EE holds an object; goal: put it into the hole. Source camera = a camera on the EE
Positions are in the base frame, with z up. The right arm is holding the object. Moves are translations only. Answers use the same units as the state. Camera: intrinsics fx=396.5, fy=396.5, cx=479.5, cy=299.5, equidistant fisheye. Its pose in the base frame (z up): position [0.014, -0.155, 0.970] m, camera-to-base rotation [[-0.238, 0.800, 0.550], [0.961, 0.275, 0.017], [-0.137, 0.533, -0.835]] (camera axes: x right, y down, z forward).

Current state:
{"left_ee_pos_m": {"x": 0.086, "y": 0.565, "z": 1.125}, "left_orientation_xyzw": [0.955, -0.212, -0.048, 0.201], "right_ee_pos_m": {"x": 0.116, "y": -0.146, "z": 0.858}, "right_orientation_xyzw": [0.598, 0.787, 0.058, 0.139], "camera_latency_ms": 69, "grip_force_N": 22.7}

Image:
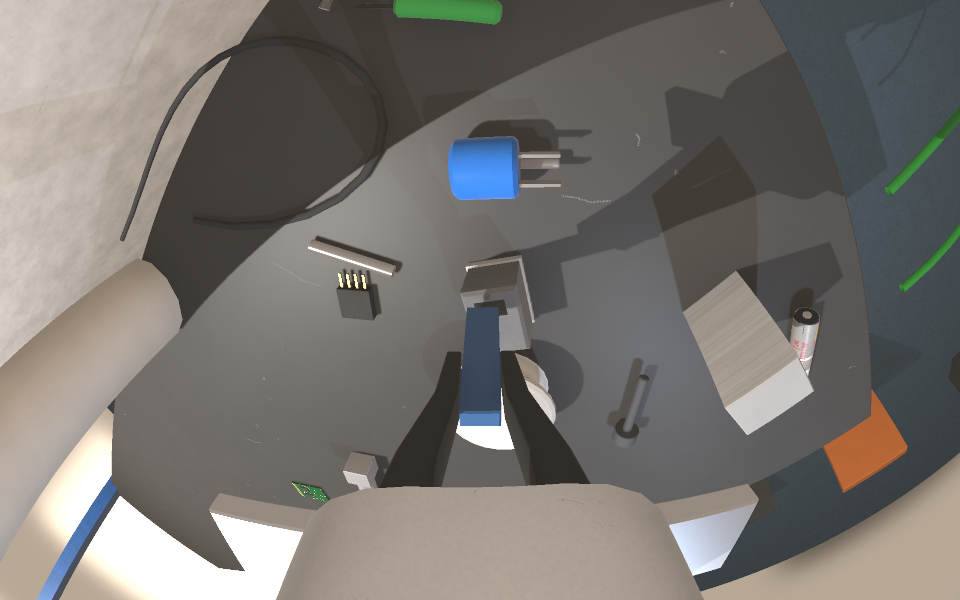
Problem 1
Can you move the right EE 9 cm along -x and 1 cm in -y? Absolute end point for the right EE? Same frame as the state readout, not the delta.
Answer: {"x": 0.026, "y": -0.156, "z": 0.858}
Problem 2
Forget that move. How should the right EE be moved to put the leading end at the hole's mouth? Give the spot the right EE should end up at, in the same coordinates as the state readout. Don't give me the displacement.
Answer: {"x": 0.118, "y": -0.143, "z": 0.850}
